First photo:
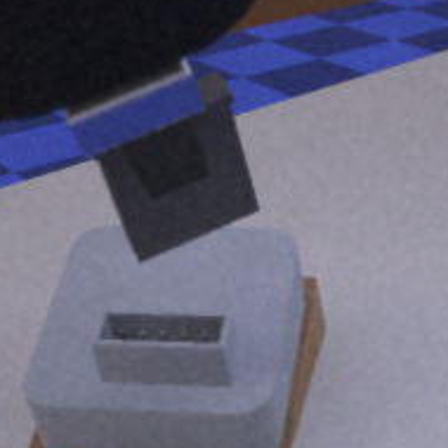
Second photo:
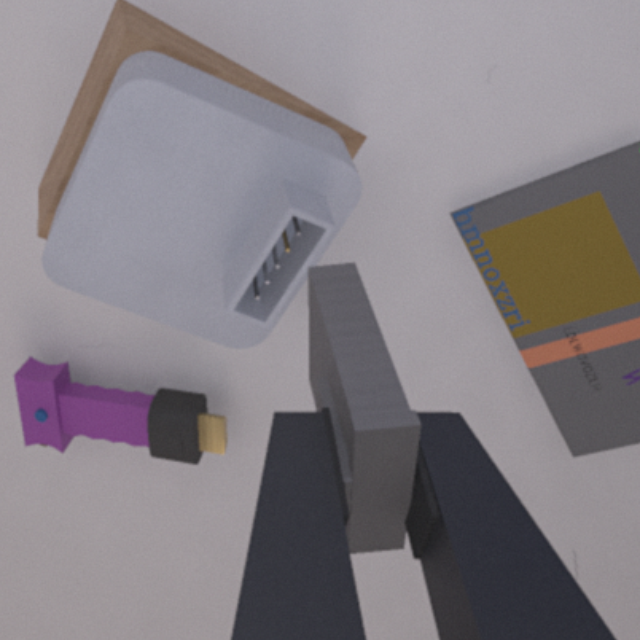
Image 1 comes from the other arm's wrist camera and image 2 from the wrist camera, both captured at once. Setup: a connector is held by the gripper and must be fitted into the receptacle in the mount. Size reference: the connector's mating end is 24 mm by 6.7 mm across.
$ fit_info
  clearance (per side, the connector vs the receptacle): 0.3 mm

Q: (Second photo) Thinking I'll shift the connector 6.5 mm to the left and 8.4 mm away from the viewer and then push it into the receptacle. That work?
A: No. Swing the connector's tail end 6° toward the viewer, pivoting on its leading end. Turn it 31° clockwise, as seen from its tail end. Then make that move, and guide it straight in.
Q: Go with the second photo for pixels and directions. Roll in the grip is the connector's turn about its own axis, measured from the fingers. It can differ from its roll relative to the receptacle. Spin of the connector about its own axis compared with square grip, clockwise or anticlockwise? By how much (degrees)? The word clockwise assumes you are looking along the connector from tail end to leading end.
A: 6° anticlockwise
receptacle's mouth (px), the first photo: [161, 327]
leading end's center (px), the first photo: [194, 226]
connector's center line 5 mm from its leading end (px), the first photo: [187, 207]
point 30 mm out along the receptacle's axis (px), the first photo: [134, 214]
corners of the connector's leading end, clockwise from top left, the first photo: [128, 241], [246, 190], [260, 211], [139, 264]
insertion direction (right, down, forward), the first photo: [0.13, 0.75, 0.65]
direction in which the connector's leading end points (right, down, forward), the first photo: [0.20, 0.69, 0.70]
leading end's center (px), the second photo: [329, 322]
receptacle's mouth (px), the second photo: [278, 271]
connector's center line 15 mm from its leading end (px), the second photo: [354, 402]
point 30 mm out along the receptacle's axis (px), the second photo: [301, 384]
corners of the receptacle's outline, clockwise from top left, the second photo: [292, 215], [326, 229], [265, 322], [233, 310]
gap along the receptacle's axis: 26.9 mm
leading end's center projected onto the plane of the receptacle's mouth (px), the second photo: [303, 228]
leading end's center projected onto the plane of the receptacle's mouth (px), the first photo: [214, 328]
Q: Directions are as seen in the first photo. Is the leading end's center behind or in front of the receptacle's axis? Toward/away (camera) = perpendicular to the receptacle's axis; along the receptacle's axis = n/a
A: in front
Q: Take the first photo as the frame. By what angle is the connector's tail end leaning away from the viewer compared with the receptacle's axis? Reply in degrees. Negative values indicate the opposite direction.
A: -3
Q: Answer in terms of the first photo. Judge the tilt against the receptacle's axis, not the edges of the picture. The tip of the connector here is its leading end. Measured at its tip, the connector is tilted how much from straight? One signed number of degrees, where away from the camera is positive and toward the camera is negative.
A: +3°
